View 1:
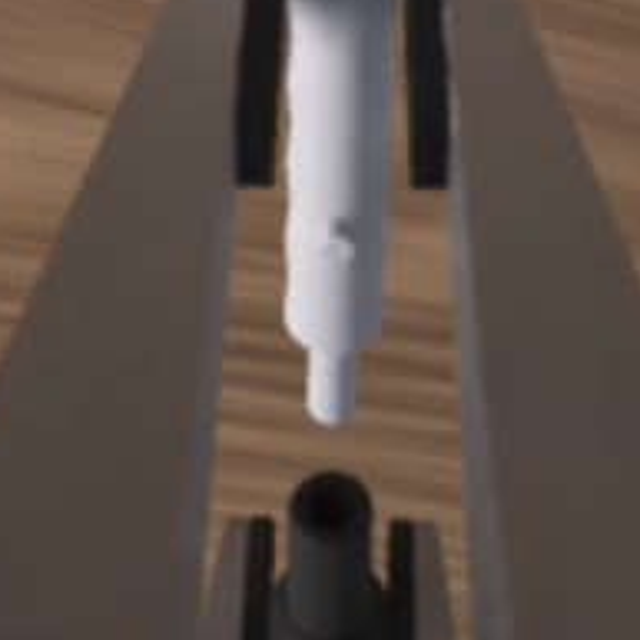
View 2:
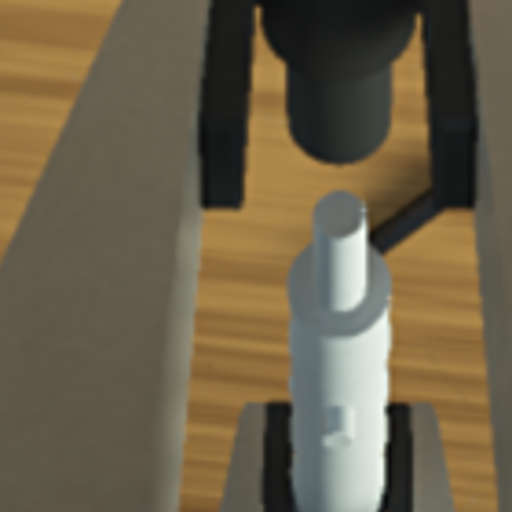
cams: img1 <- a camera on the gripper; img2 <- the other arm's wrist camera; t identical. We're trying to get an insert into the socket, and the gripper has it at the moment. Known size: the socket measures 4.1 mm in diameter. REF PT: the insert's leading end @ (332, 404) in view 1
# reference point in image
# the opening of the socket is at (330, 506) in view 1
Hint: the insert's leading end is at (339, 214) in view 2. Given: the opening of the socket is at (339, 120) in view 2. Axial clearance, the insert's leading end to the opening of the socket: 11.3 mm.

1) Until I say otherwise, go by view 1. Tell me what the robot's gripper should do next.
It's lined up and straight, so slide it straight in.
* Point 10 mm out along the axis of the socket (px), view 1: (332, 415)
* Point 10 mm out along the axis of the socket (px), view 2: (339, 203)
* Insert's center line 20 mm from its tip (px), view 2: (338, 358)
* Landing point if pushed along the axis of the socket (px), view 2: (339, 121)
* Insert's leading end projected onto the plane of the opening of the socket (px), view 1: (330, 507)
